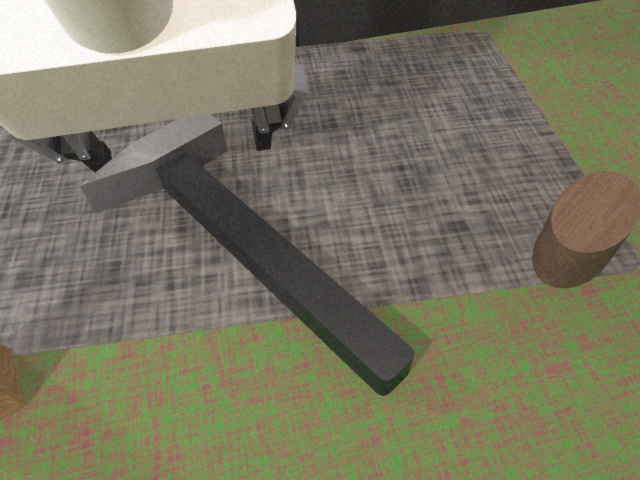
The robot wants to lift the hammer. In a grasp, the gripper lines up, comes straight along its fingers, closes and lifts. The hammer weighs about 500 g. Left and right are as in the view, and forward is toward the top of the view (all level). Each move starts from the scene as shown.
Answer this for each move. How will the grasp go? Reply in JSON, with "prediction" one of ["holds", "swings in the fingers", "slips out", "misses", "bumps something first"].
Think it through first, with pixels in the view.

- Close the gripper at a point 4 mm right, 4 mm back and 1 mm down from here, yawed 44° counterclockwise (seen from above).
Open fingertips: (136, 199) and (235, 118)
Their height above the table: 11 mm
Way in: clear.
The fingers overlap it by 18 mm from their tips.
Width at the pads: 66 mm
Once gripped, the pads press on it about 15° from head-on.
Weight: about 500 g
Center of mass: (177, 166)
The pads can hold that.
Answer: {"prediction": "holds"}

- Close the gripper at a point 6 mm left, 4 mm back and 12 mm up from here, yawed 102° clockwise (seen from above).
Open fingertips: (156, 194) and (184, 98)
Their height above the table: 24 mm
Way in: clear.
The fingers overlap it by 7 mm from their tips.
They meet a corner or a slope.
That's too steep for friction to hold.
Answer: {"prediction": "slips out"}
